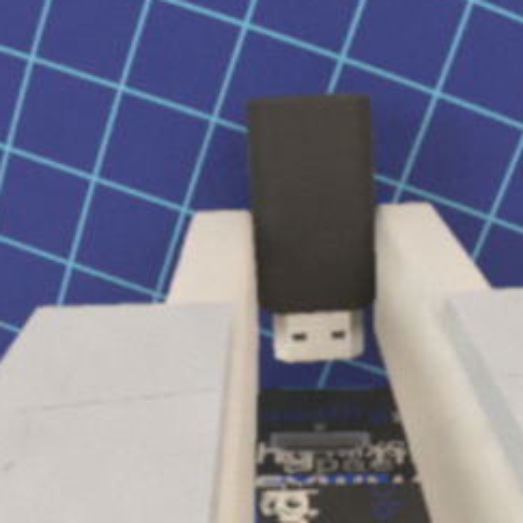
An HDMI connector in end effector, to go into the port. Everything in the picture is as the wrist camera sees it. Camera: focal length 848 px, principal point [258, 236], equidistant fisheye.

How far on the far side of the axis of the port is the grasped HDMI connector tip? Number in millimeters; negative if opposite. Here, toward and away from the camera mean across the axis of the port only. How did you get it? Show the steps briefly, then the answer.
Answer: Leading end at [319, 355], port at [319, 443]
Gap along the axis ≈ 12.4 mm
Pushed straight in, it lands at [320, 423]
Its miss has a component of 20.2 px to the far side
Scale that way ≈ 3.04 px/mm
Offset = 20.2 / 3.04 = 6.6 mm
Answer: +6.6
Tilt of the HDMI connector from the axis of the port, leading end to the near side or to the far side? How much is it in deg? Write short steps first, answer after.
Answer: Leading end at [319, 355]
30 mm back along its center line: [311, 170]
If it were straight, that would be at [314, 171]
The difference has a component of 0.8 px to the far side
At about 1.42 px/mm, that's 0.8 / 1.42 = 0.6 mm
Its tail end leans asin(0.6 / 30) = 1° that way, so its leading end points to the near side
Answer: near side, 1 degree
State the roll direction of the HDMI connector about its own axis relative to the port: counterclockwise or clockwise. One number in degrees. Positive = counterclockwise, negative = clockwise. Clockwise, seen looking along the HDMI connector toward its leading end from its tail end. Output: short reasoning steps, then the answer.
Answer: Across its leading end, its midline runs from [275, 357] to [362, 352]
Matched to the port, that would run from [275, 356] to [362, 354]
So it's rolled about 4° counterclockwise
Answer: +4
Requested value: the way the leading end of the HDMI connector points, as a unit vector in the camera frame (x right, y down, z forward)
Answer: [0.06, 0.96, 0.26]
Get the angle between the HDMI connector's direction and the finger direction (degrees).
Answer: 91 degrees
